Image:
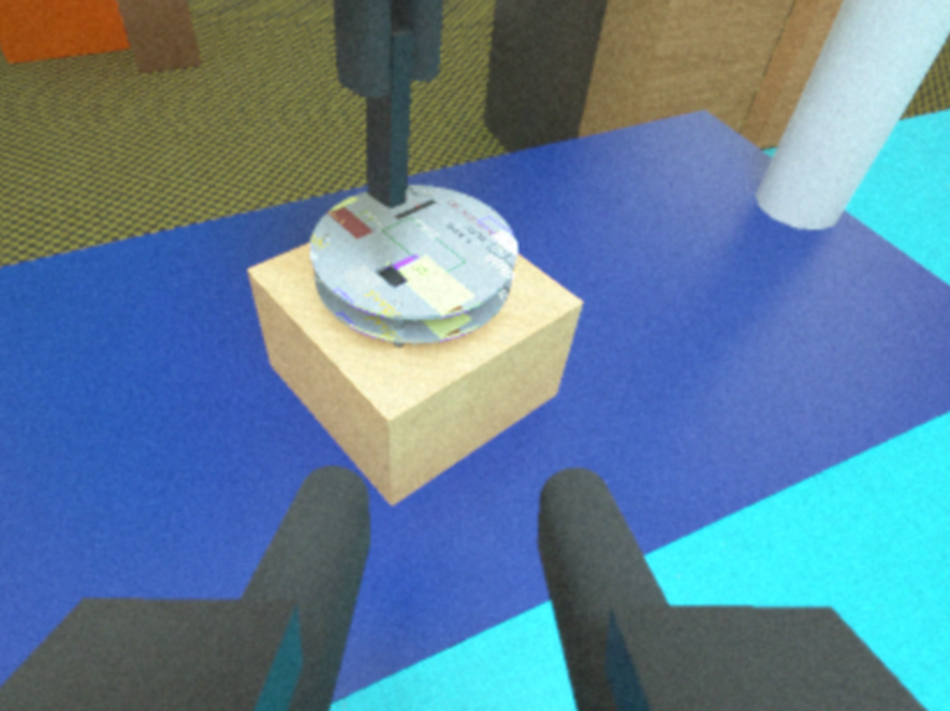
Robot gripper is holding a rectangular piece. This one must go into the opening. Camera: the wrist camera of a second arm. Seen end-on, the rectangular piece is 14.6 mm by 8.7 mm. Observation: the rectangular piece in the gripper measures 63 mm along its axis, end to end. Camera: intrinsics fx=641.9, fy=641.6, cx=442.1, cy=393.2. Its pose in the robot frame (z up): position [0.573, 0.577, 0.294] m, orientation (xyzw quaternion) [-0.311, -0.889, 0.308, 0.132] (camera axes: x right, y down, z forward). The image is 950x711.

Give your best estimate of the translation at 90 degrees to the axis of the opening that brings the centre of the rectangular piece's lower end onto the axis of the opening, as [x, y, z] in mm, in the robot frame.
[-3.2, -1.8, 0.0]

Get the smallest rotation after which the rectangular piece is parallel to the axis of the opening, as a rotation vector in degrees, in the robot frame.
[-3, 5, 0]

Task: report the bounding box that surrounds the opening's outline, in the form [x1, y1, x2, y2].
[373, 262, 410, 288]

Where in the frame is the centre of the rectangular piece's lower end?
(386, 200)

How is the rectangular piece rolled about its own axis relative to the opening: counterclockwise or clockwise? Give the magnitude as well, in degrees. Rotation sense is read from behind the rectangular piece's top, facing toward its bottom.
Counterclockwise, 2.8 deg

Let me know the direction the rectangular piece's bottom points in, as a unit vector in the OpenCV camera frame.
[-0.08, 0.71, 0.70]

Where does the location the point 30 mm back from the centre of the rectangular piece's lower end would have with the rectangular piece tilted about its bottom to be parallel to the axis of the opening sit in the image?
(384, 129)

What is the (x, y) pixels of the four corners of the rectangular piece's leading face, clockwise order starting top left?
(370, 196), (383, 192), (402, 204), (390, 209)

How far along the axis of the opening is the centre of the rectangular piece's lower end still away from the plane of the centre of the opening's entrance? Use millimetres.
41.6 mm

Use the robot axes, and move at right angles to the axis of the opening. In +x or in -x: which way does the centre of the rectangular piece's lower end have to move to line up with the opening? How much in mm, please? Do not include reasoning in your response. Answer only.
-x, 3.2 mm

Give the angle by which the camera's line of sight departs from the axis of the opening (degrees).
49.5 deg

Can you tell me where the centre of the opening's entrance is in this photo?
(392, 275)

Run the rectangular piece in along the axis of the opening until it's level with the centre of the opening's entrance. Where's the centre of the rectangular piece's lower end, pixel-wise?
(388, 279)

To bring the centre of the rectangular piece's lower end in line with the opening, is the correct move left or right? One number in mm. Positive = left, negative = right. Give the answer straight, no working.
-1.5

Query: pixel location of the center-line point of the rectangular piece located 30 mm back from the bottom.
(387, 126)
